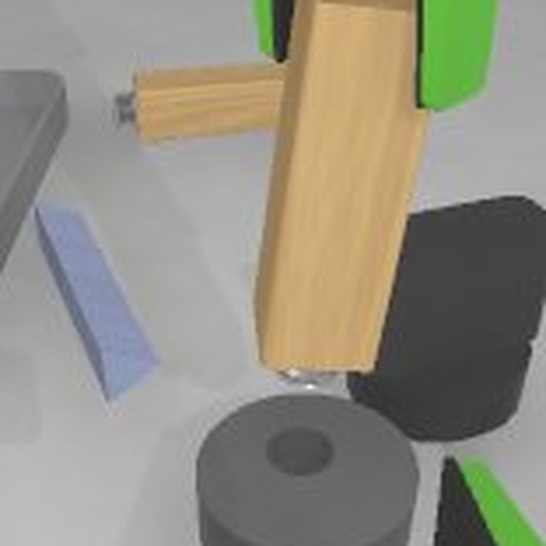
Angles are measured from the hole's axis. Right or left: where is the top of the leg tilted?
right

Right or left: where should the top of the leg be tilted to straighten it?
left

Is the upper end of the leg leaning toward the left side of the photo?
No
